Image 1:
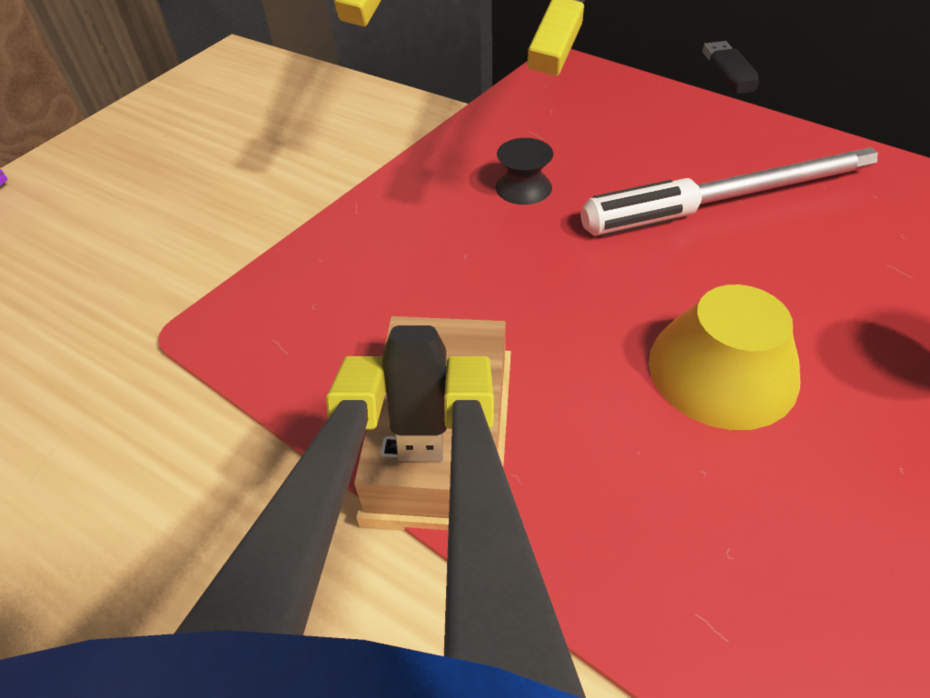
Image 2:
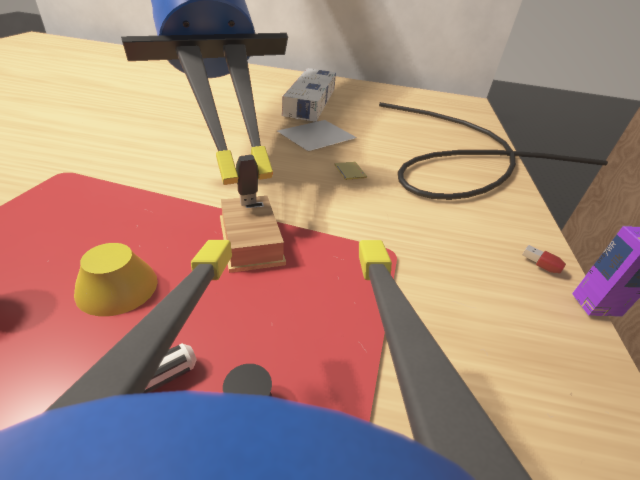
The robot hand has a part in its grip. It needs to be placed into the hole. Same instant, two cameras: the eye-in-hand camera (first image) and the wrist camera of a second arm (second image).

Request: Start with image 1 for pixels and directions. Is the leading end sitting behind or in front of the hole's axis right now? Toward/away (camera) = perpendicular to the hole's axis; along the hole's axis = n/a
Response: In front
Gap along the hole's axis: 1 mm
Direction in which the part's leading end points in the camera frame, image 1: [0.00, 0.75, 0.66]
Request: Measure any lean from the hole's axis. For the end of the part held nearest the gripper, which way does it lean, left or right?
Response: right
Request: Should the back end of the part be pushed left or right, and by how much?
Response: Left, 4°
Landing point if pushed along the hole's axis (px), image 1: (421, 456)
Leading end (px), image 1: (421, 455)
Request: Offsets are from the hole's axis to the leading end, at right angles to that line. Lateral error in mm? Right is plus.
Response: 3 mm
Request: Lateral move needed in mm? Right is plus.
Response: -3 mm
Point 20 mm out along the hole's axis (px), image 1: (399, 404)
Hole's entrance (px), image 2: (254, 205)
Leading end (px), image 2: (248, 202)
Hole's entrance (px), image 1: (407, 447)
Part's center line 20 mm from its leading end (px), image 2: (247, 182)
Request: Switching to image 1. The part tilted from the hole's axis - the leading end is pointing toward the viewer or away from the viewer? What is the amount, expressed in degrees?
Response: 8° toward
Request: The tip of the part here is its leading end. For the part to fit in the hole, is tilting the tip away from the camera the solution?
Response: Yes
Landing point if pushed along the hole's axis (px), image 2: (248, 203)
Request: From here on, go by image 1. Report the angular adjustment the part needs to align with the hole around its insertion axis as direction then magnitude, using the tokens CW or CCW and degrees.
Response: CW 6
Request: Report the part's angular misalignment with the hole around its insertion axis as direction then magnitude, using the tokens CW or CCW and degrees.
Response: CCW 6
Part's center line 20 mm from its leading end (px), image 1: (417, 402)
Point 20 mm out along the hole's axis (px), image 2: (253, 182)
